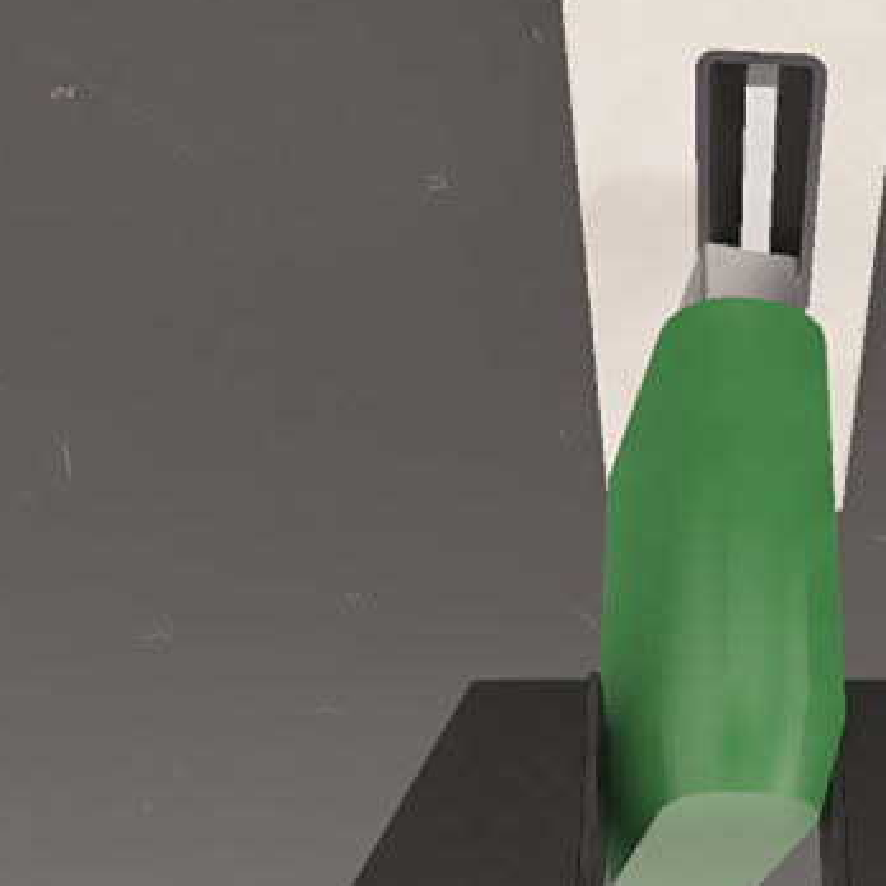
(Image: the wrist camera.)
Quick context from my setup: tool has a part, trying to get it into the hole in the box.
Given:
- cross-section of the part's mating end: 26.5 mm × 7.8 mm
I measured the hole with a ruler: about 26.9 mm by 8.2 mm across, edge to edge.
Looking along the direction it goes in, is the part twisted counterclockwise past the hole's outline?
No.

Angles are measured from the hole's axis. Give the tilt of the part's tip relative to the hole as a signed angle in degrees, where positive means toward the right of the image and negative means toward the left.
-5°

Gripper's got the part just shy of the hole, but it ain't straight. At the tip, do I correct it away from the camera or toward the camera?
Away

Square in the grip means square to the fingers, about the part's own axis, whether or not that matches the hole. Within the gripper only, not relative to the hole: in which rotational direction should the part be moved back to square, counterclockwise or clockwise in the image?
Counterclockwise

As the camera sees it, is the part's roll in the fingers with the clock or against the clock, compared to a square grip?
with the clock

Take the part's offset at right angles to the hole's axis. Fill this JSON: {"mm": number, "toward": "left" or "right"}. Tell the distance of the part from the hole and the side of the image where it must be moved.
{"mm": 2.7, "toward": "right"}

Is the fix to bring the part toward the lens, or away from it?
Toward the lens, 7.4 mm.

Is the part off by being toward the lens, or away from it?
Away from the lens, 7.4 mm.
